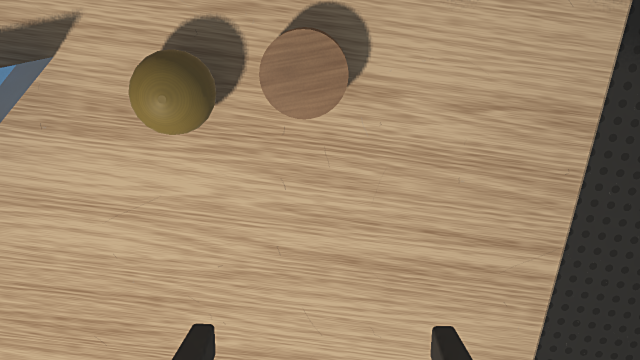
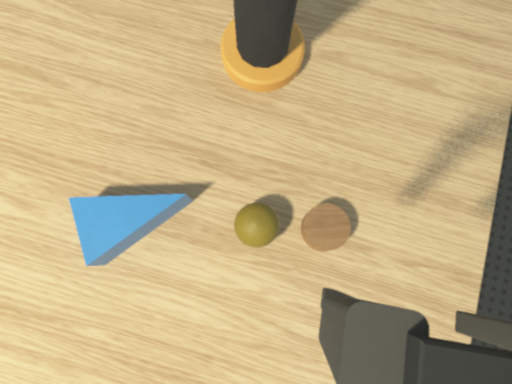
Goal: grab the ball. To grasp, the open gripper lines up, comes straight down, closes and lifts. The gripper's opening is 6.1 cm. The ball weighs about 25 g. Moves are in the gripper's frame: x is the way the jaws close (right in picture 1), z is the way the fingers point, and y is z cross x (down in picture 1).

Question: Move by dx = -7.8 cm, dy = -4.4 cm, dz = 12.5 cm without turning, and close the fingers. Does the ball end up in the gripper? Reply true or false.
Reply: false
